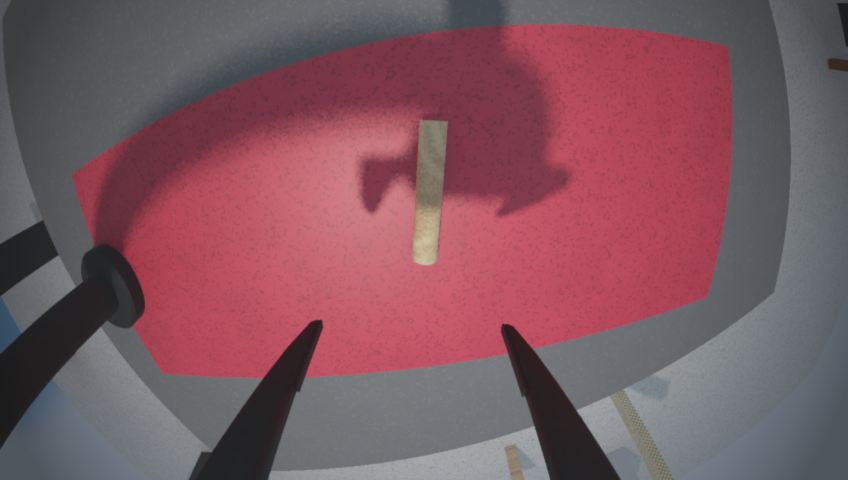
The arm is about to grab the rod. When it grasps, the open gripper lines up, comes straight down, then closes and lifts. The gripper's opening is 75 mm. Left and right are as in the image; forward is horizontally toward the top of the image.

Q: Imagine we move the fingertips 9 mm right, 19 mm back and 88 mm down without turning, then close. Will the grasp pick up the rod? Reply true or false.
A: false
